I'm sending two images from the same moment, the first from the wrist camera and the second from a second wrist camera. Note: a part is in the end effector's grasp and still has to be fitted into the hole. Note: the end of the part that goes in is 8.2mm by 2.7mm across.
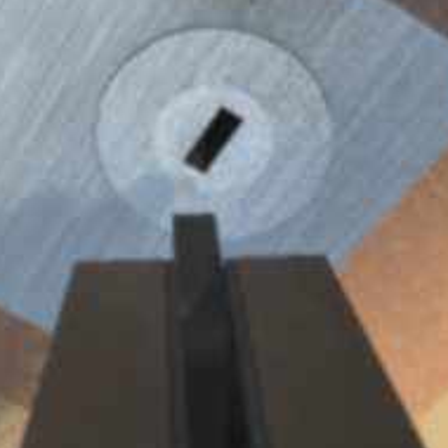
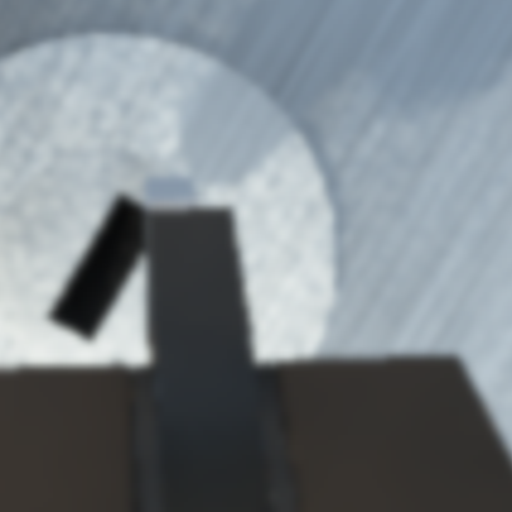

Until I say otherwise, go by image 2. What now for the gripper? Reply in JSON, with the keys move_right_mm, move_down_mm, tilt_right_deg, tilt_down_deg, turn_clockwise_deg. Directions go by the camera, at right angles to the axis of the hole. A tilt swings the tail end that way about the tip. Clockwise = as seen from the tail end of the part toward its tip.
{"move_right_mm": -2.9, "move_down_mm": 5.1, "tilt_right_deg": 6, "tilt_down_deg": -11, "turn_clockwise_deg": 32}
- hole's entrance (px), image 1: (212, 140)
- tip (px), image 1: (183, 200)
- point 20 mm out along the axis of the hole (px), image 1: (201, 232)
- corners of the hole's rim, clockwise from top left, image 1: (221, 105), (245, 119), (205, 174), (181, 161)
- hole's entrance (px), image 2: (105, 268)
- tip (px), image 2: (167, 197)
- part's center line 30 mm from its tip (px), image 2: (188, 419)
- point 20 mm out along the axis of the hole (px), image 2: (149, 340)
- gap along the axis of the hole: 5.5 mm
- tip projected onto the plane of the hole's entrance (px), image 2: (155, 182)
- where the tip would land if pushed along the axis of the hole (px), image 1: (187, 177)
